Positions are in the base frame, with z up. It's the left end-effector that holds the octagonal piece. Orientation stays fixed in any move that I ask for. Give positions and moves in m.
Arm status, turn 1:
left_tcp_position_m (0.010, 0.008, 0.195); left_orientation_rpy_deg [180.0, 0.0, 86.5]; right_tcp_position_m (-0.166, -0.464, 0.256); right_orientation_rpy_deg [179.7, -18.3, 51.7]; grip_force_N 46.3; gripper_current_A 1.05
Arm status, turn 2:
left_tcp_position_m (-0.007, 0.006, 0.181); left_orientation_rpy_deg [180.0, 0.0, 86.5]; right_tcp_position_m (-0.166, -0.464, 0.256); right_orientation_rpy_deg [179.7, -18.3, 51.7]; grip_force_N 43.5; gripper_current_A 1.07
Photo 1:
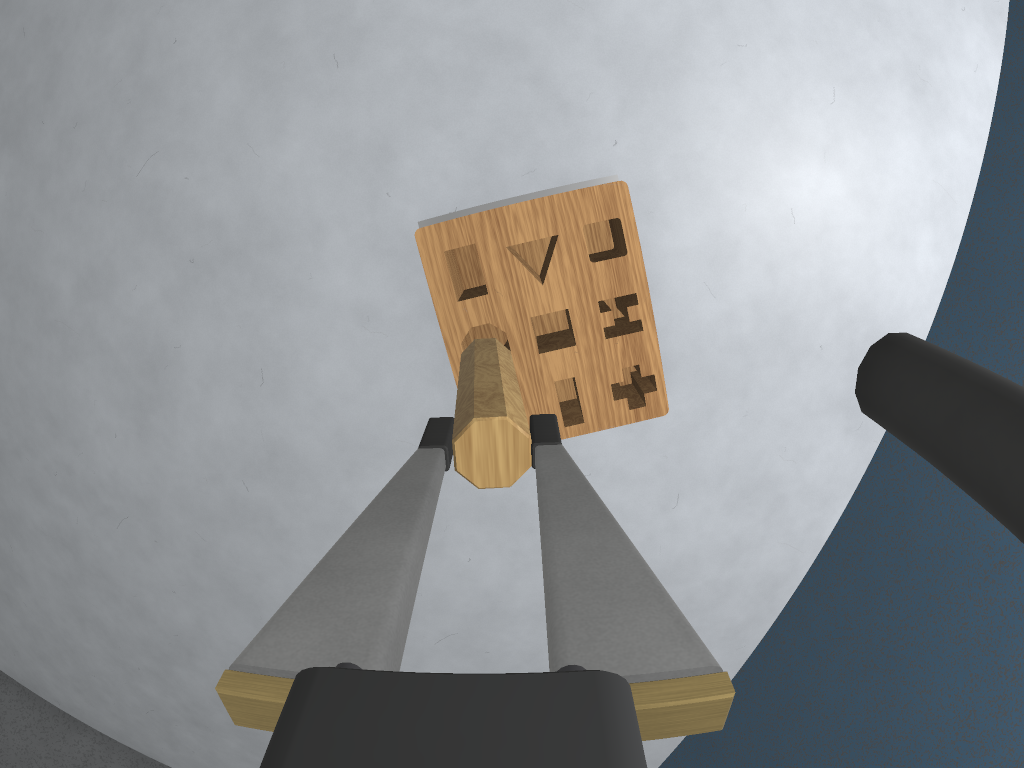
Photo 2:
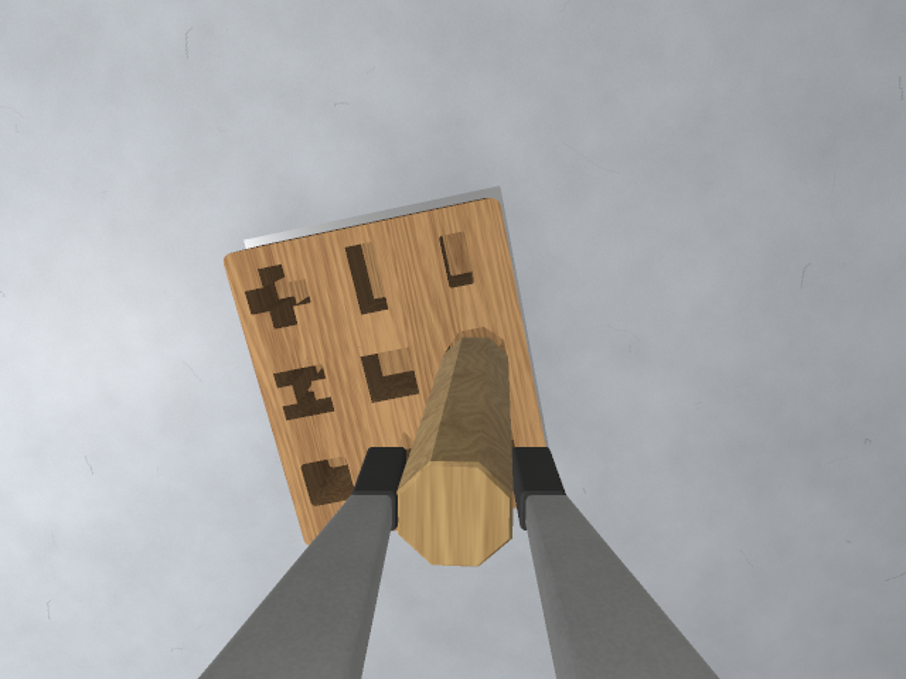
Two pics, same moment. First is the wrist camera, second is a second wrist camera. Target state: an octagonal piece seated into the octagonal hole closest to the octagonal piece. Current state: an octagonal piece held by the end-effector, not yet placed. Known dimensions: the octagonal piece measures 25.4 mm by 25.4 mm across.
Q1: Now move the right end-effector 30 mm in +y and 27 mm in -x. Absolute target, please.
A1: (-0.193, -0.434, 0.256)
